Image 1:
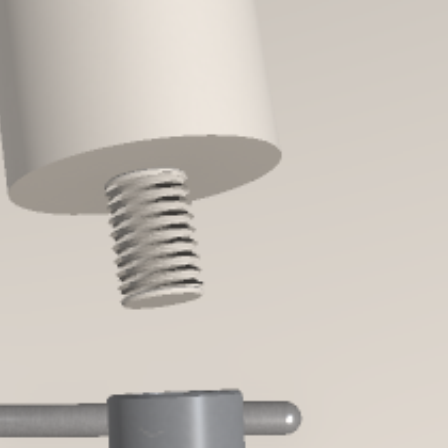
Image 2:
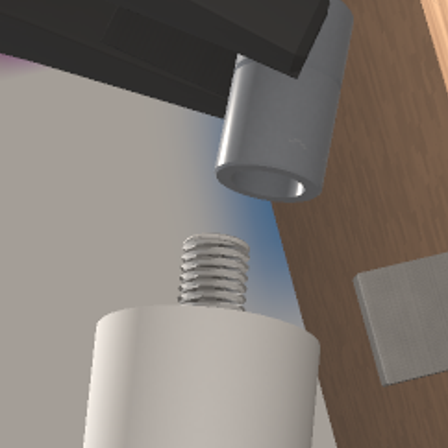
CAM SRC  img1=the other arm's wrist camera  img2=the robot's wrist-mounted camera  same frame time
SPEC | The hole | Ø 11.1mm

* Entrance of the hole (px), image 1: (174, 392)
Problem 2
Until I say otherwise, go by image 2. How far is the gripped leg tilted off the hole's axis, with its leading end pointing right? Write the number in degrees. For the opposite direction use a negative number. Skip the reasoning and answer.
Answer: -5
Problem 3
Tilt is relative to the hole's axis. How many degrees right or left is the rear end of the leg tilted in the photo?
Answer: 5° right.
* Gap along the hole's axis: 11 mm
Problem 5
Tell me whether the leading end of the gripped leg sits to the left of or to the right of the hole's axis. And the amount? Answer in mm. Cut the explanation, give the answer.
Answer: 5 mm left
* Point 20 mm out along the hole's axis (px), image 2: (241, 314)
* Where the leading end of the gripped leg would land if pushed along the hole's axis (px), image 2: (230, 175)
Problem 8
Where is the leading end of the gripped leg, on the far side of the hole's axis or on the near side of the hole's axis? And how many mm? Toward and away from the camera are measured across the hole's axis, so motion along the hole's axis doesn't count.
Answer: 1 mm to the near side
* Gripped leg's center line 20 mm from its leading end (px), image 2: (203, 377)
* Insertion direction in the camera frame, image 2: [0.20, -0.97, 0.11]
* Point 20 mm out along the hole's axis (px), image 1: (166, 225)
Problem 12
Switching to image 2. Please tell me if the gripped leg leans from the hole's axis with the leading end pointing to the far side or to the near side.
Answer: Far side
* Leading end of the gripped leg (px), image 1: (162, 300)
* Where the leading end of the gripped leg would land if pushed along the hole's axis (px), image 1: (167, 393)
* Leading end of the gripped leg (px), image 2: (217, 244)
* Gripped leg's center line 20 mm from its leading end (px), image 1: (138, 132)
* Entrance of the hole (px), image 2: (267, 184)
